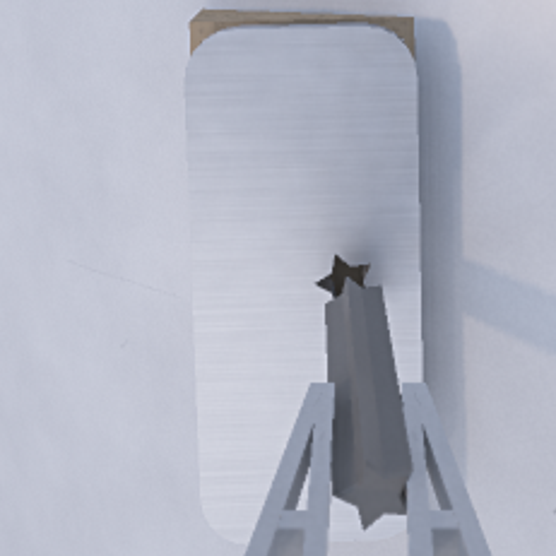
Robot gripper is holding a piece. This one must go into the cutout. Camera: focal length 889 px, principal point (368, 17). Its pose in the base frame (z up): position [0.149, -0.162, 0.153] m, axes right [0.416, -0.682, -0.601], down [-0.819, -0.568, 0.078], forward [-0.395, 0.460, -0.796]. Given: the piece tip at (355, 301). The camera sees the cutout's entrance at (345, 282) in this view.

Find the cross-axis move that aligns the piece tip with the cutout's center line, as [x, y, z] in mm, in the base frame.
[0.7, 2.2, 1.2]
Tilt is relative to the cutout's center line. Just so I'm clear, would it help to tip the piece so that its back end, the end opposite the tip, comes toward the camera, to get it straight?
Yes
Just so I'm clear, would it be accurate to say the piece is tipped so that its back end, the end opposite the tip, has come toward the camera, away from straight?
No
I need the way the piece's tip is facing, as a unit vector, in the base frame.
[-0.26, 0.61, -0.75]
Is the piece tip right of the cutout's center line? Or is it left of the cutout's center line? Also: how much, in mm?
right, 1.9 mm
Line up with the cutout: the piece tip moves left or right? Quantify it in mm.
left, 1.9 mm
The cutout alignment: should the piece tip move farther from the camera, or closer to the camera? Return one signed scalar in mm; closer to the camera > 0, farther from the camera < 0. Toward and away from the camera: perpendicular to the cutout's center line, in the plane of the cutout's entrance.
1.8
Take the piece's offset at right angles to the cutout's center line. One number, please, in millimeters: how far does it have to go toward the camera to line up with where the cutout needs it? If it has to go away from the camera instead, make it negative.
+1.8 mm
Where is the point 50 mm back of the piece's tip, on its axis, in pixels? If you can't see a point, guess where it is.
(376, 485)
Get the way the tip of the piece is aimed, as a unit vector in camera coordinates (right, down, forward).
[-0.07, -0.19, 0.98]
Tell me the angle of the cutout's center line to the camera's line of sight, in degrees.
21 degrees
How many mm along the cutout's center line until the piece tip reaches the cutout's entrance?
5.2 mm
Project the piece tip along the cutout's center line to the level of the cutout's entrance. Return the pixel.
(355, 291)
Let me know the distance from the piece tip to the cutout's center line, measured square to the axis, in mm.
2.6 mm
